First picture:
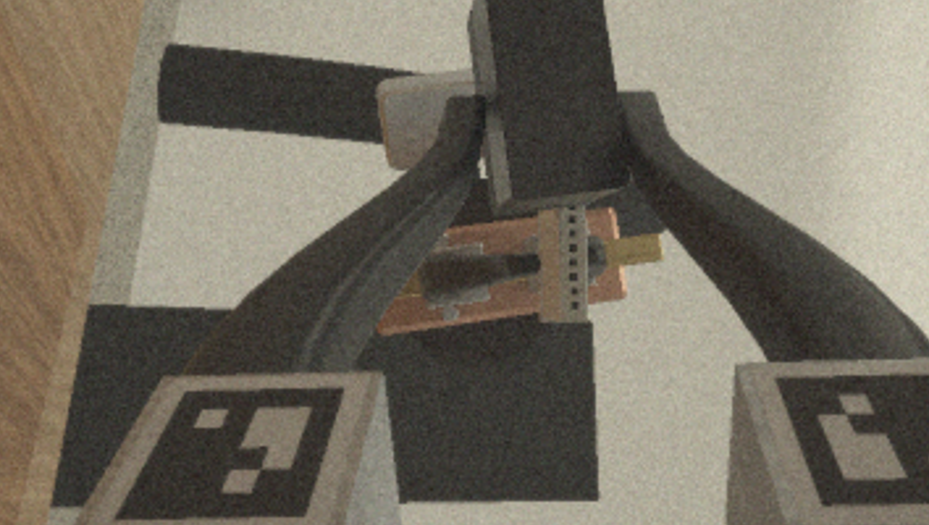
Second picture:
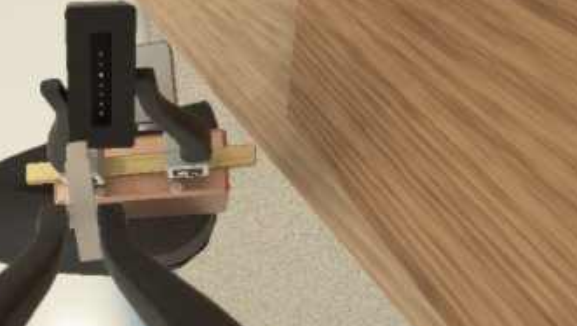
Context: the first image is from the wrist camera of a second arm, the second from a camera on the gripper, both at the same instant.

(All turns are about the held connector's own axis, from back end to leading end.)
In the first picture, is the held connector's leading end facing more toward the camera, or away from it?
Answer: toward
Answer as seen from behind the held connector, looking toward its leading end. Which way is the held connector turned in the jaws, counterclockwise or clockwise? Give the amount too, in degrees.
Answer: counterclockwise, 7°
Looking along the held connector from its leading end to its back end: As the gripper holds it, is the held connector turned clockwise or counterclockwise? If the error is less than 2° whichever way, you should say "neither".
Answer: clockwise
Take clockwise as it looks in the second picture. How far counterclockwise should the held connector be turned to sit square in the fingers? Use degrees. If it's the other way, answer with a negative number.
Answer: -7
